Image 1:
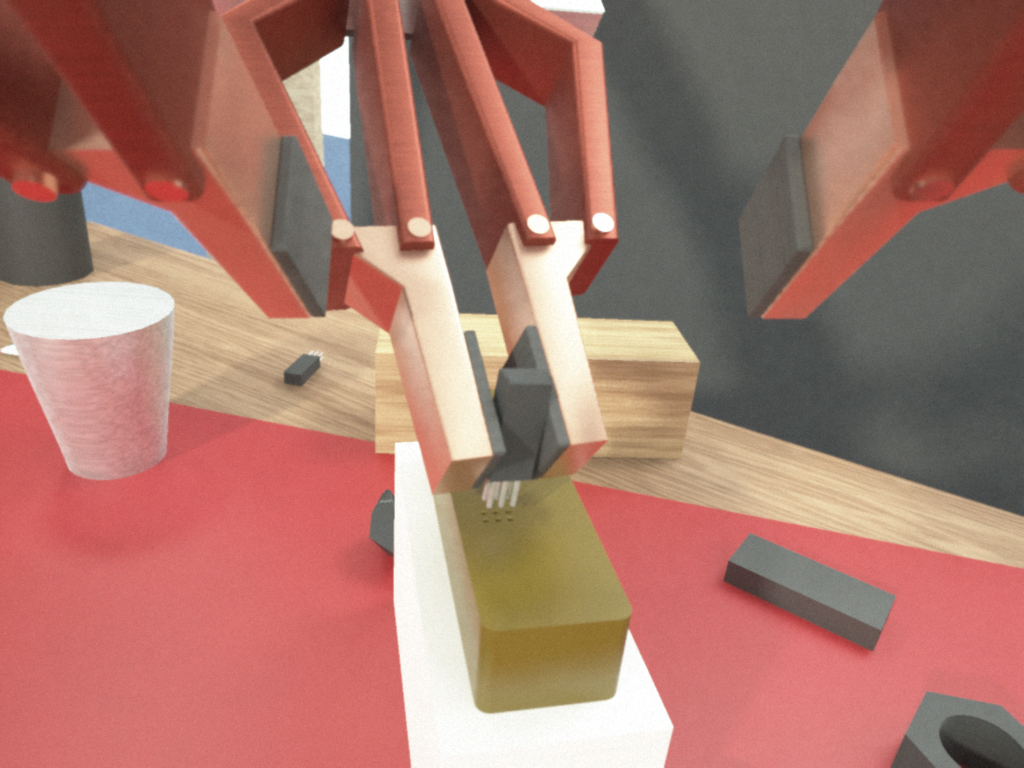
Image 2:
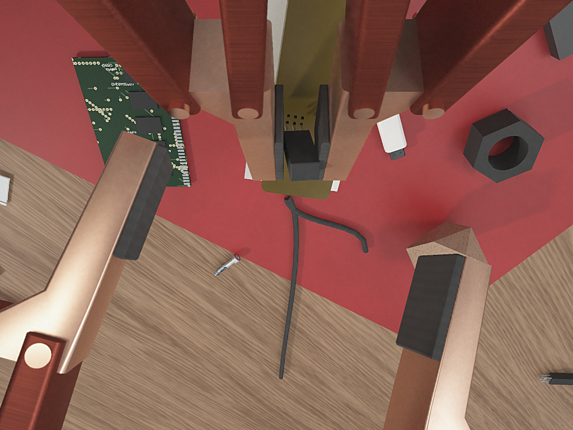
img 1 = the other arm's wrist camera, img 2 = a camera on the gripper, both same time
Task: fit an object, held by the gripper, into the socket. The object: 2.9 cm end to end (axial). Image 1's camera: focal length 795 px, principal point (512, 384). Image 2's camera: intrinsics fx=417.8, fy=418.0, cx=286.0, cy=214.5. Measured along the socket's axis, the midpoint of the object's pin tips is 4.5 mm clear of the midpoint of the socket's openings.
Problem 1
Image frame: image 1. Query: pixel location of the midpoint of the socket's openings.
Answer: (497, 516)
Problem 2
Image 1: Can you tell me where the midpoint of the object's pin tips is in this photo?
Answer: (498, 502)
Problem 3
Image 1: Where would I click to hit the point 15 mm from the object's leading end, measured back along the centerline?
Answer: (512, 438)
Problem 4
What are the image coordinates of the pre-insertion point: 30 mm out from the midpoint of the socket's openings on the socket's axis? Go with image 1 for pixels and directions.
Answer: (508, 385)
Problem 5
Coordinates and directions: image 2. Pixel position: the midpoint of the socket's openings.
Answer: (295, 120)
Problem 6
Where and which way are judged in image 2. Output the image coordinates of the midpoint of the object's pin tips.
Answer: (293, 129)
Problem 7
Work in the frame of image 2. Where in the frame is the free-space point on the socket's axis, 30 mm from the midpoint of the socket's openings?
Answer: (296, 161)
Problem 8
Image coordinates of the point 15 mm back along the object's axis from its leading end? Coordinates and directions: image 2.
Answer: (299, 150)
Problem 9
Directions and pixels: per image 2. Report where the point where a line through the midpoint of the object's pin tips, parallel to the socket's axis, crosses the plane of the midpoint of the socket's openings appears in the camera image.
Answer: (293, 124)
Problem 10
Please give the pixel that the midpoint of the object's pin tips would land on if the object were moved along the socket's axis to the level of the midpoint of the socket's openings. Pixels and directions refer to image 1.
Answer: (496, 520)
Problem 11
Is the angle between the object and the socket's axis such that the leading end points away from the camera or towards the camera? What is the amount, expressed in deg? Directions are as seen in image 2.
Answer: 1 degree towards
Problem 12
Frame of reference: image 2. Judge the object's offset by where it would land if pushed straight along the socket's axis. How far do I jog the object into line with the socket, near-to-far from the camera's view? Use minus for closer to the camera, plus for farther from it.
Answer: -1.4 mm
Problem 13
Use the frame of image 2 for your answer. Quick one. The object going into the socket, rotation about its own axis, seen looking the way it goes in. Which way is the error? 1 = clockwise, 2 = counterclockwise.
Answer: 2
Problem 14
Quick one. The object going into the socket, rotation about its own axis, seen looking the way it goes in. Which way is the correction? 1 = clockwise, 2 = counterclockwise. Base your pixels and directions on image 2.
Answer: 1
